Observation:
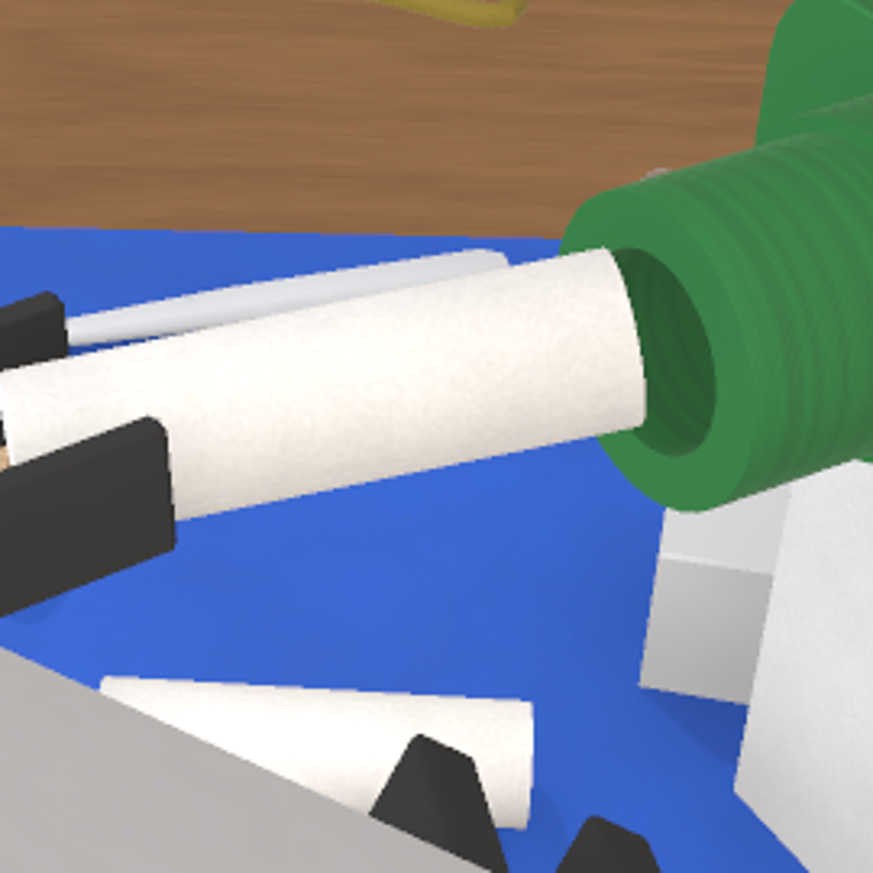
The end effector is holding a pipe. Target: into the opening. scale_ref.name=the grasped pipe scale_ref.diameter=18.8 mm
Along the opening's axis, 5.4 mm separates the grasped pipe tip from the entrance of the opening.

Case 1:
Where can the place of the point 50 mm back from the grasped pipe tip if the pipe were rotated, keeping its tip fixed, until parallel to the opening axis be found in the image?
(187, 473)

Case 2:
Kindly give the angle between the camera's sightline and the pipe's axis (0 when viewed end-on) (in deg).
80.0 degrees

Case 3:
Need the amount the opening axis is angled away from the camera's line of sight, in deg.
58.6 degrees

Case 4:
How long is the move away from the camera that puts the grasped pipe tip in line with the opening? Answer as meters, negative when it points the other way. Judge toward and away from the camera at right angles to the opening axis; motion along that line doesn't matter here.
+0.005

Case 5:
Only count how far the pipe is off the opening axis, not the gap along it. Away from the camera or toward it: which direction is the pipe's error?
Toward the camera.

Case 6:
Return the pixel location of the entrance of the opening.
(649, 352)

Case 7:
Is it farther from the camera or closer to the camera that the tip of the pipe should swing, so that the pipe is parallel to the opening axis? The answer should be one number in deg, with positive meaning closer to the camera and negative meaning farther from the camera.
-20.8

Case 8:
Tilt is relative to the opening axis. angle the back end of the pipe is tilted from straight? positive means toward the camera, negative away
-20.8°

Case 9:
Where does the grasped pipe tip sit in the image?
(620, 337)

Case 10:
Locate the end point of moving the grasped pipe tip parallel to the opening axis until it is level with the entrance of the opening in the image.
(664, 323)

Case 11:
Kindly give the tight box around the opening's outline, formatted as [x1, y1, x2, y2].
[587, 248, 715, 456]

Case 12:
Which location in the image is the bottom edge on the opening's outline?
(682, 456)

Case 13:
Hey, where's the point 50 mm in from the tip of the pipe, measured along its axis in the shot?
(144, 434)

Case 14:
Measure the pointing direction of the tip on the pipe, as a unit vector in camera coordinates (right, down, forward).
[0.98, -0.20, -0.02]
